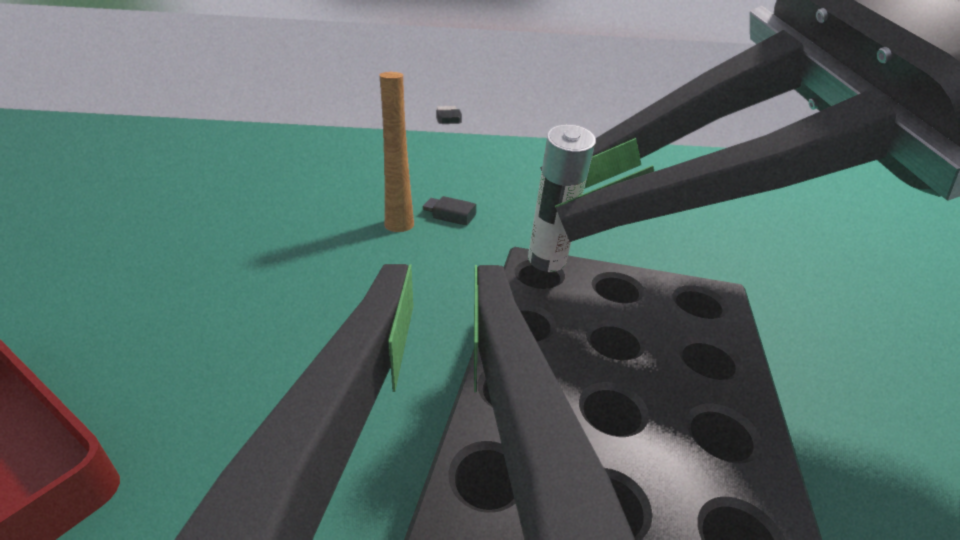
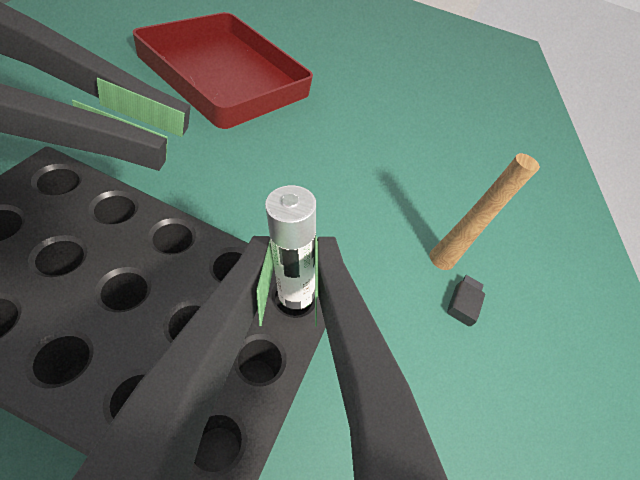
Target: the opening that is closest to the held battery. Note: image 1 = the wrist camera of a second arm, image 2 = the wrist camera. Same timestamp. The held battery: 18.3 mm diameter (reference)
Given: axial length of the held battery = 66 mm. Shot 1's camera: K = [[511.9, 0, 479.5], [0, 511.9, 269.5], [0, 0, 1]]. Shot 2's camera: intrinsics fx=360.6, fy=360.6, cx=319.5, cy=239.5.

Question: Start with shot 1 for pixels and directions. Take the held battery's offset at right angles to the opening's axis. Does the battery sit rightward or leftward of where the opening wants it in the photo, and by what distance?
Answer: Rightward, 2.5 mm
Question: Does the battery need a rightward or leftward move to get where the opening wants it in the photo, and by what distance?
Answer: Leftward, 2.5 mm
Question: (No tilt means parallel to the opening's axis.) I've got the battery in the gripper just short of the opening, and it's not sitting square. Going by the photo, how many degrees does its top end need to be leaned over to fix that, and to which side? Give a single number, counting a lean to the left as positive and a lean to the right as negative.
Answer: 2°
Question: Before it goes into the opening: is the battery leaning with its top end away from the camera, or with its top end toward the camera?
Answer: toward
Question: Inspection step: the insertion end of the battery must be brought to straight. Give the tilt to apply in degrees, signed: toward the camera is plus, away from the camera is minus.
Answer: 11°
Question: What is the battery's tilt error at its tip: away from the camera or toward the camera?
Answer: The tip is off by 11° away from the camera.
